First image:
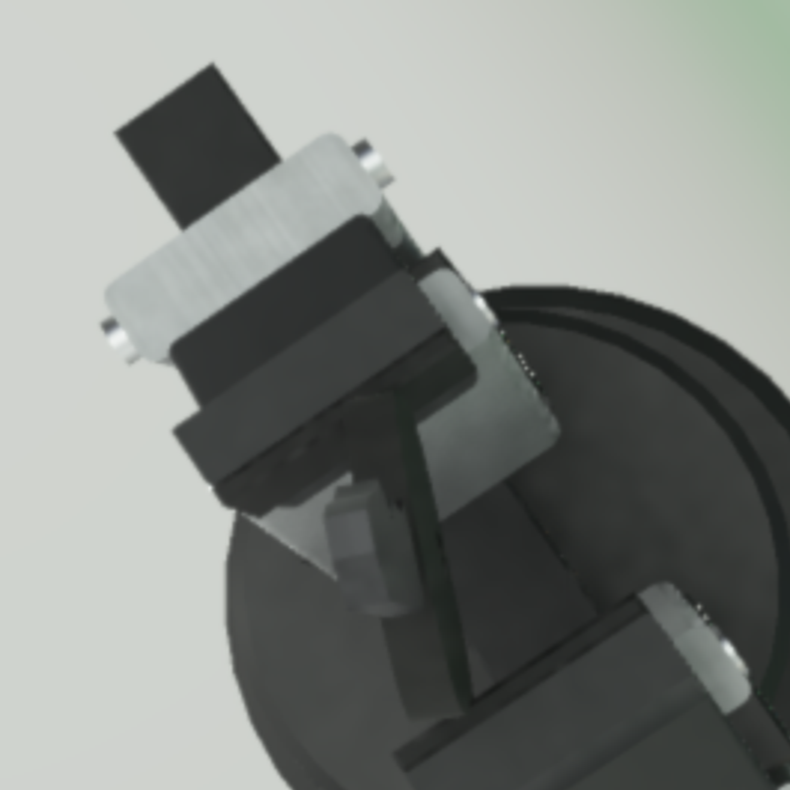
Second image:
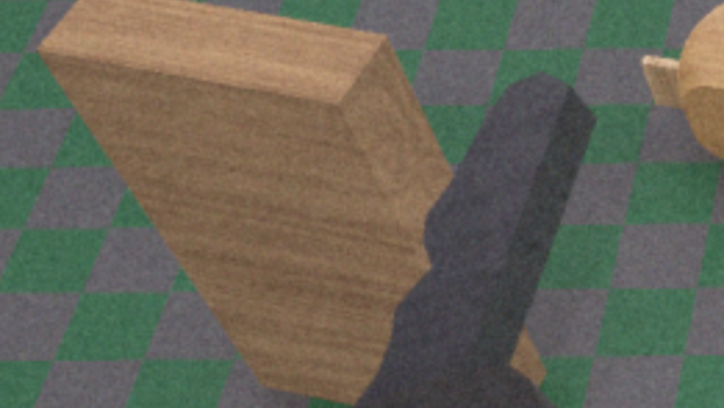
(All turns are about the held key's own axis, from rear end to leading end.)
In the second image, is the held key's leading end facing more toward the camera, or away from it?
away
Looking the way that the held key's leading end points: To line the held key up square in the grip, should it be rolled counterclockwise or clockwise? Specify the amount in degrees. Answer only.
clockwise, 23°
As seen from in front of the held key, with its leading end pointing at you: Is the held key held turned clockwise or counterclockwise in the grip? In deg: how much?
clockwise, 23°
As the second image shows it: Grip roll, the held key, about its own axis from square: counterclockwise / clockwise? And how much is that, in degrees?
counterclockwise, 23°
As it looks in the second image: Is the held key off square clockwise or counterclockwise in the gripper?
counterclockwise
